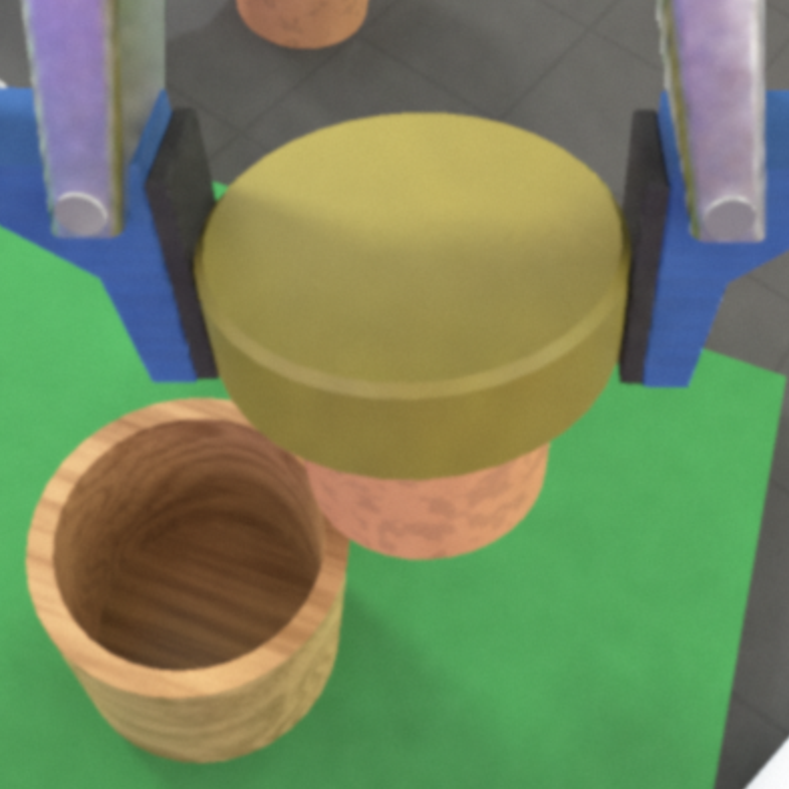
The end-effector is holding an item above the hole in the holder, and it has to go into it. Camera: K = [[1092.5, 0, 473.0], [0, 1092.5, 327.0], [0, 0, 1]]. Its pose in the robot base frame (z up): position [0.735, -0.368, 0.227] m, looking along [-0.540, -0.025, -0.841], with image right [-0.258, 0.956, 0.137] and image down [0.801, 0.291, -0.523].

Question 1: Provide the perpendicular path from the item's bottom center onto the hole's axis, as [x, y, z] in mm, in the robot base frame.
[16.5, -24.4, 0.0]

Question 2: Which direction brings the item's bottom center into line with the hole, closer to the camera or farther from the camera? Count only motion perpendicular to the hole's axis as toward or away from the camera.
closer

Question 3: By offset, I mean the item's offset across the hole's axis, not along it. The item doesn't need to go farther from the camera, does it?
No, it doesn't.

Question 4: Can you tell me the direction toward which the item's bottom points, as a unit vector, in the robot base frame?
[0.19, 0.20, -0.96]

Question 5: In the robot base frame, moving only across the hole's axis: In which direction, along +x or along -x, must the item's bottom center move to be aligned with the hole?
+x

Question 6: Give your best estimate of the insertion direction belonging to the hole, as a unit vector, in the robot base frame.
[0.00, 0.00, -1.00]

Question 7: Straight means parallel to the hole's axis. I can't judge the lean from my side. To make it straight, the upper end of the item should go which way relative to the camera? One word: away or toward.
toward

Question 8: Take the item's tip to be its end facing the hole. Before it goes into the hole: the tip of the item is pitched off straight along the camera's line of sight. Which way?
Toward the lens

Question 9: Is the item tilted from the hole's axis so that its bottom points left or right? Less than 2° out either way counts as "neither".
right

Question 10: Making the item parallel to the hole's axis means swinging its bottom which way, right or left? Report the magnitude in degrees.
left, 7.6°

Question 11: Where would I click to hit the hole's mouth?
[192, 536]

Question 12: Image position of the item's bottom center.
[427, 458]

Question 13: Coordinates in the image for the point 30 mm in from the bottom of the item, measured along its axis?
[416, 279]

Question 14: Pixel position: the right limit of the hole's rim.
[325, 537]

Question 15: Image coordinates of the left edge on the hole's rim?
[54, 536]

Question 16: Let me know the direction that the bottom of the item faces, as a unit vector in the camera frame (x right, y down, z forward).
[0.01, 0.71, 0.70]

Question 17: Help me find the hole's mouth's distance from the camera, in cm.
13.9 cm

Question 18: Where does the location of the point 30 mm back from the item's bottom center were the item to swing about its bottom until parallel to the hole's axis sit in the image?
[457, 333]

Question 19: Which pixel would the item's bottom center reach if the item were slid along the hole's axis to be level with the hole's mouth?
[423, 476]
